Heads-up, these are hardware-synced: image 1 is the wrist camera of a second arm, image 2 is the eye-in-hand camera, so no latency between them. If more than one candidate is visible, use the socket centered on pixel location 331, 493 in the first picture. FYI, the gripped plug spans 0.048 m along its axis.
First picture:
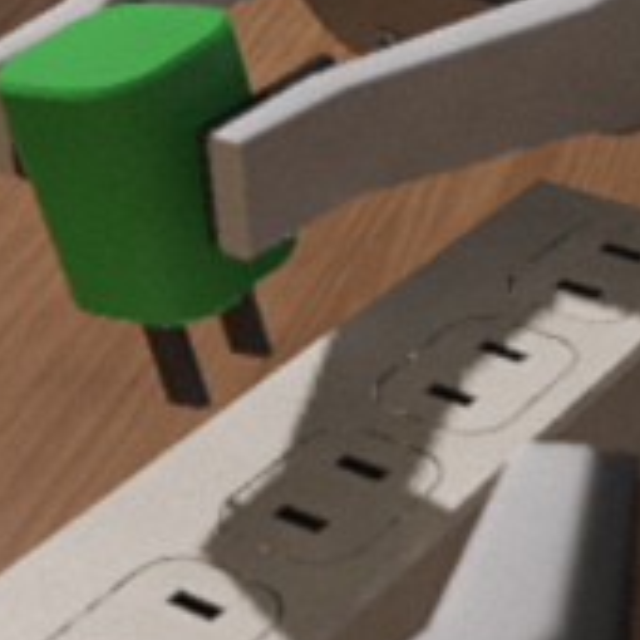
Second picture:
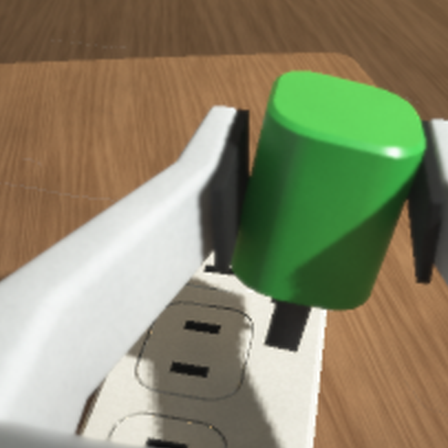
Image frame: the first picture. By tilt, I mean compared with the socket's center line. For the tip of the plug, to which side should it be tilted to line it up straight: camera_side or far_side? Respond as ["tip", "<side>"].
["tip", "far_side"]

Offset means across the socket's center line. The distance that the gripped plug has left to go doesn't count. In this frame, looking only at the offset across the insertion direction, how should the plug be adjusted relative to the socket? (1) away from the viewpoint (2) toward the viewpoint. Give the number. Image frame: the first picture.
2

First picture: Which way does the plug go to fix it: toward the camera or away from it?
Toward the camera, 13.1 mm.

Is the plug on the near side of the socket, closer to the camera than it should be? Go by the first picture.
No

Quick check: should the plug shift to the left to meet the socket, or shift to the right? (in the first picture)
It should shift to the right.

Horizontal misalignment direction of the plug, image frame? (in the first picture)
left

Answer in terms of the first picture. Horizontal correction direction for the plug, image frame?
right

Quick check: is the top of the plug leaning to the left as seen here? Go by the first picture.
Yes.
